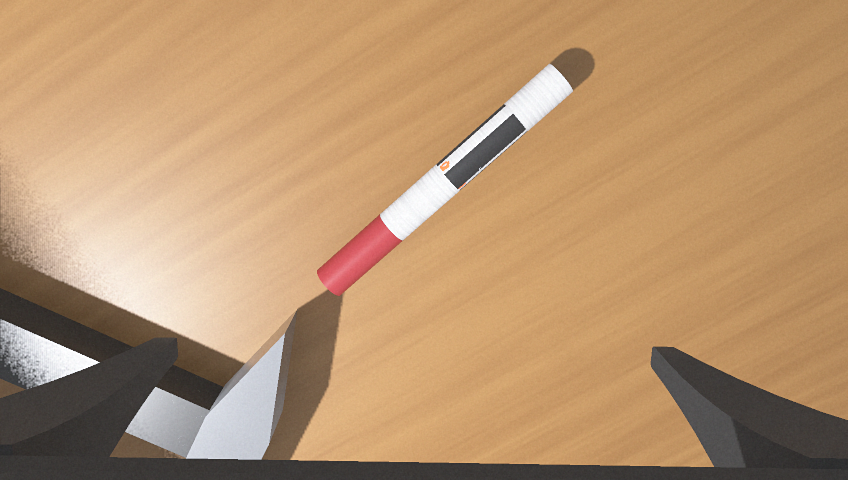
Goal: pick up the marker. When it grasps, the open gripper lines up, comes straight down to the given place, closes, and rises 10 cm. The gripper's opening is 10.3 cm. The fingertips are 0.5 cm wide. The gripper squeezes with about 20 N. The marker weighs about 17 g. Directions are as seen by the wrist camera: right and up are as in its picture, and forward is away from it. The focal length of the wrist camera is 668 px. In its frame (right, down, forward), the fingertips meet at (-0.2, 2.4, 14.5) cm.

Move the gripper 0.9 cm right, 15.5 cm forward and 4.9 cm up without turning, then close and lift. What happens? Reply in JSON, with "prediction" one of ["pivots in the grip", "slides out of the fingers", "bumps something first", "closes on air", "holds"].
{"prediction": "slides out of the fingers"}
